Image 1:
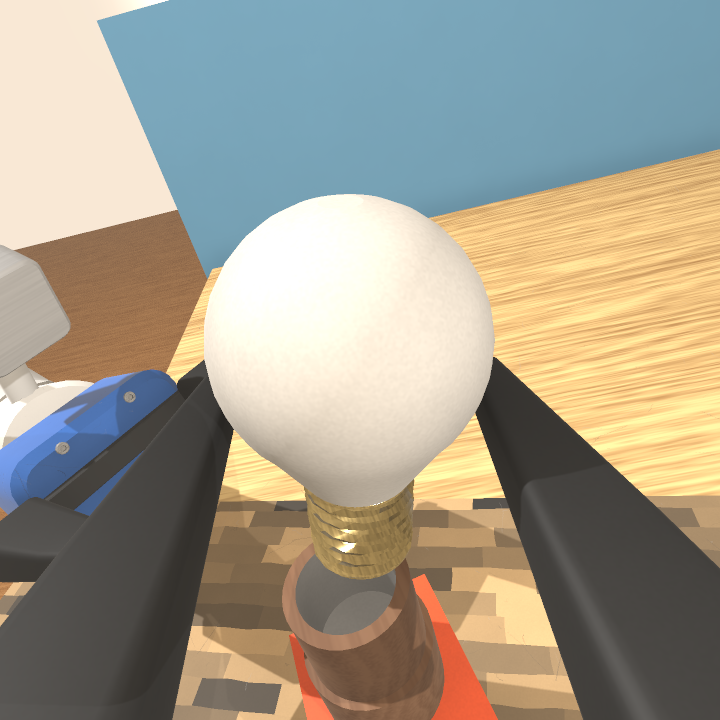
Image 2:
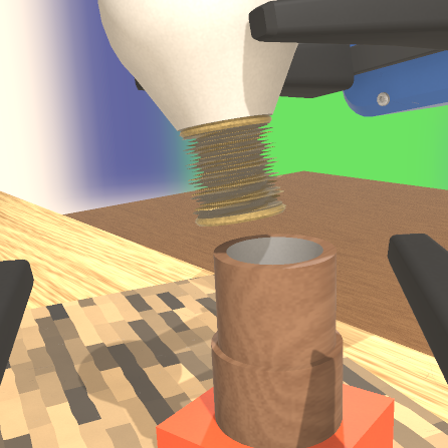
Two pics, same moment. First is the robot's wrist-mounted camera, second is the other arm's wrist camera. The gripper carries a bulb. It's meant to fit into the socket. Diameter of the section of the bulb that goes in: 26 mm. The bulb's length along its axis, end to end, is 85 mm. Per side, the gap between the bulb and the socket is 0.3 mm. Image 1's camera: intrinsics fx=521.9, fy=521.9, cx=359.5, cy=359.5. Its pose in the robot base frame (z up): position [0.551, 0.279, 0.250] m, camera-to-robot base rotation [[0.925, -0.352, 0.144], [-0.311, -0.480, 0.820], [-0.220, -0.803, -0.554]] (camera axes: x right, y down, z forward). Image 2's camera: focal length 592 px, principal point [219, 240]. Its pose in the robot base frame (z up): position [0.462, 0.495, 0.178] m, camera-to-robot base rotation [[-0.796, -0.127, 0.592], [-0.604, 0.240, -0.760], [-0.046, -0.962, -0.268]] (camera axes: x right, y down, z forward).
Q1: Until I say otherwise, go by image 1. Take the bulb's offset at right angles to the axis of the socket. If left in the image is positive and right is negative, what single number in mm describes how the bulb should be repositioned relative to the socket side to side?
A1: +8.3 mm
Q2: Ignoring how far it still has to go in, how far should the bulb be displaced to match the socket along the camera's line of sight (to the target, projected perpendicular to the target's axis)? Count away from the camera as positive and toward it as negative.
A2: -3.7 mm
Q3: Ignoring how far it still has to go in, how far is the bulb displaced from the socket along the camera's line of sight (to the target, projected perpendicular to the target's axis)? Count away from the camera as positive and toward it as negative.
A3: +3.7 mm
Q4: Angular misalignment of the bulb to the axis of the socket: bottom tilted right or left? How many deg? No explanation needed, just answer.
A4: 10° left
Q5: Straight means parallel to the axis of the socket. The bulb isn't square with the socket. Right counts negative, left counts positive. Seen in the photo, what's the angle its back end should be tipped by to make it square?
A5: 10°
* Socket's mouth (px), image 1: [345, 583]
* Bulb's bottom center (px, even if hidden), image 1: [362, 537]
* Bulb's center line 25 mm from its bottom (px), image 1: [357, 466]
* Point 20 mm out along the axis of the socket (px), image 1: [325, 534]
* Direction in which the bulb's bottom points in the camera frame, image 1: [0.05, 0.84, 0.54]
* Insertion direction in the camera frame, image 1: [0.22, 0.80, 0.55]
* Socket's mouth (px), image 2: [274, 249]
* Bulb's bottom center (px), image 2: [240, 217]
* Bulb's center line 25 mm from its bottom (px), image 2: [225, 126]
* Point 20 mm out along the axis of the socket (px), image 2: [272, 177]
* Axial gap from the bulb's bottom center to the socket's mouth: 9.0 mm
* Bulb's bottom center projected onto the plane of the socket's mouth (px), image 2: [242, 249]
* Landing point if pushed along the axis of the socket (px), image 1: [370, 558]
